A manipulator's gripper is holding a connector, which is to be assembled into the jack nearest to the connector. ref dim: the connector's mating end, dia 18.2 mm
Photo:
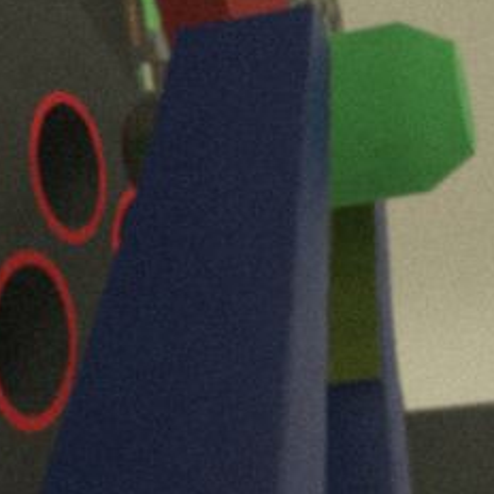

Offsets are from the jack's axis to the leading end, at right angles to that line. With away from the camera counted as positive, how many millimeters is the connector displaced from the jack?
5 mm
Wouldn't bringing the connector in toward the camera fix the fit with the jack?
Yes
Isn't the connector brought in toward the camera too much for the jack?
No
